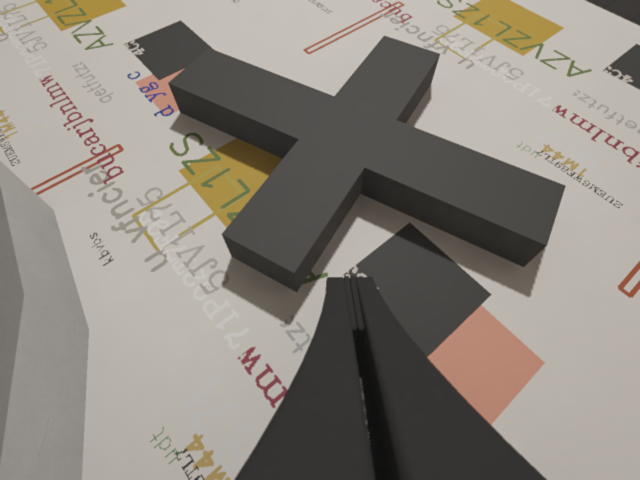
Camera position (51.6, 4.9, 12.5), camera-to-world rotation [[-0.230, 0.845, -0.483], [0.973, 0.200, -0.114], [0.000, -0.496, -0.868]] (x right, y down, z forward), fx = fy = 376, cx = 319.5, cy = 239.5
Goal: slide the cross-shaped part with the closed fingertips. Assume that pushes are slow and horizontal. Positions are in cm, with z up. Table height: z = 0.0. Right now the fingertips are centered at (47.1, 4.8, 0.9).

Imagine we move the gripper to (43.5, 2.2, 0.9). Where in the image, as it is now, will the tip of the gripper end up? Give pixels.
(300, 196)

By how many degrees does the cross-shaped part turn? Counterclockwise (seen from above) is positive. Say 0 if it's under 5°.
-18
